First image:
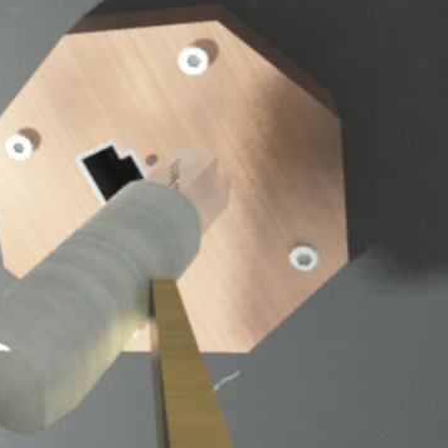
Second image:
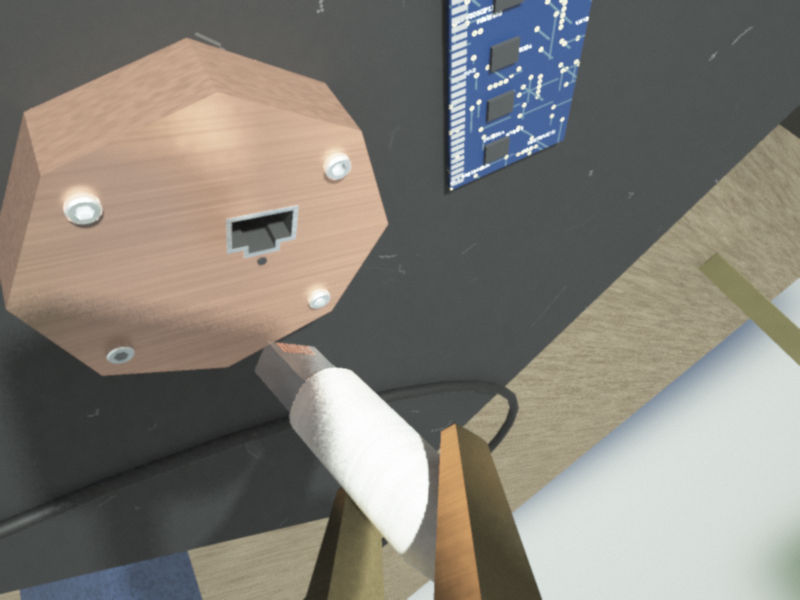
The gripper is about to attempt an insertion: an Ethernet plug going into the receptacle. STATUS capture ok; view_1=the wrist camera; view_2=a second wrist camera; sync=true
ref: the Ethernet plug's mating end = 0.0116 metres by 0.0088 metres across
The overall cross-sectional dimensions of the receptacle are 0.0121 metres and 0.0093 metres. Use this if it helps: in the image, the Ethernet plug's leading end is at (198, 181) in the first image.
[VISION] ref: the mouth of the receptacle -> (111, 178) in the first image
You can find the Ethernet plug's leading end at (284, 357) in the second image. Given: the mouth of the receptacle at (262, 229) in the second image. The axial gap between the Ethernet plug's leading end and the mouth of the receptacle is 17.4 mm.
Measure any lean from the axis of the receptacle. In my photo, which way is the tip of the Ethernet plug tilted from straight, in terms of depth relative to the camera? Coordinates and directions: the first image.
Toward the camera
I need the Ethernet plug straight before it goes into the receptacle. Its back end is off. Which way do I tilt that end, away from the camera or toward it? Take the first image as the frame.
Toward the camera.
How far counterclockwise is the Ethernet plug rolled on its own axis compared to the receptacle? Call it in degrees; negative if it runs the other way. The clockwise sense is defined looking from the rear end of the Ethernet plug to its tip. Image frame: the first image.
-30
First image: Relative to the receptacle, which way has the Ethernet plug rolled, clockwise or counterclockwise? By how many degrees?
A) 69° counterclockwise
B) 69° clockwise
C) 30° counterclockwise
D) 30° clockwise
D
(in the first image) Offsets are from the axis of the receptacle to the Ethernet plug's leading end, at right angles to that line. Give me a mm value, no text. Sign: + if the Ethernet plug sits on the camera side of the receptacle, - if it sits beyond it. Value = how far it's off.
12
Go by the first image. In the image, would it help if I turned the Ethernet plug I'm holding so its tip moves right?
No
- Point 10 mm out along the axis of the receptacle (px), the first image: (103, 200)
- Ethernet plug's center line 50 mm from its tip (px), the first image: (25, 361)
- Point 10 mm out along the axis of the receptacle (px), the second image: (281, 265)
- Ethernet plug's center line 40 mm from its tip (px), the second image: (406, 487)
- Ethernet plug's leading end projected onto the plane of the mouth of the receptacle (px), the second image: (254, 295)
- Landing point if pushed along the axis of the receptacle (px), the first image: (203, 144)
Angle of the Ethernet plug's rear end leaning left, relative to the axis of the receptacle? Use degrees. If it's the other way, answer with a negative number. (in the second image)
-12
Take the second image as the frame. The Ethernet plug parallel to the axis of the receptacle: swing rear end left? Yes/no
Yes
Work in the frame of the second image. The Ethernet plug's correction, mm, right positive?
7 mm
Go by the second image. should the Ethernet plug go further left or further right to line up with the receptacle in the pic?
further right
